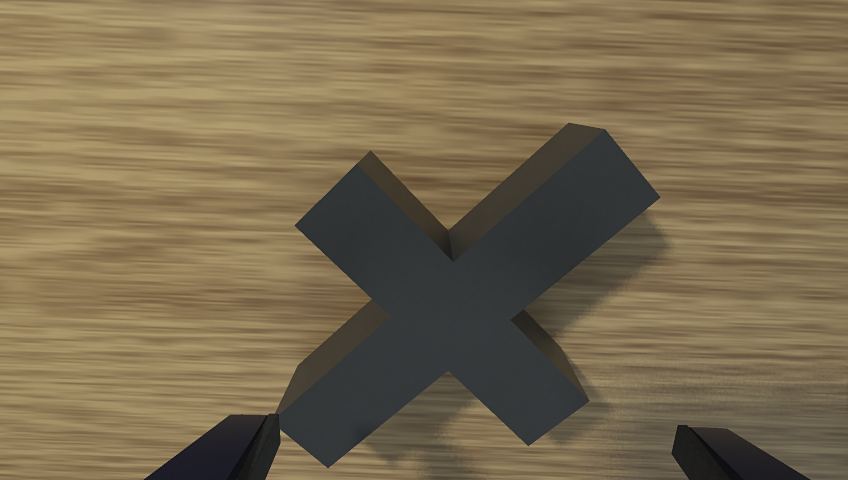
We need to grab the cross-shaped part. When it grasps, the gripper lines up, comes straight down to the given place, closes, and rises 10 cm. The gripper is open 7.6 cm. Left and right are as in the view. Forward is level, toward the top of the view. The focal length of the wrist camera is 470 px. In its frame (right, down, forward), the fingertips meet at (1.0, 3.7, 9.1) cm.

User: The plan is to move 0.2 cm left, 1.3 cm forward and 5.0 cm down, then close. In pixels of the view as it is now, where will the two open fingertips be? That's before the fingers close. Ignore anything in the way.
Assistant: (320, 273) and (585, 281)

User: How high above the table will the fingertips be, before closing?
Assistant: 0.7 cm

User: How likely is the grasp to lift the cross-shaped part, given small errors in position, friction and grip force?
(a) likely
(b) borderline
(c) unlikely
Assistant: a
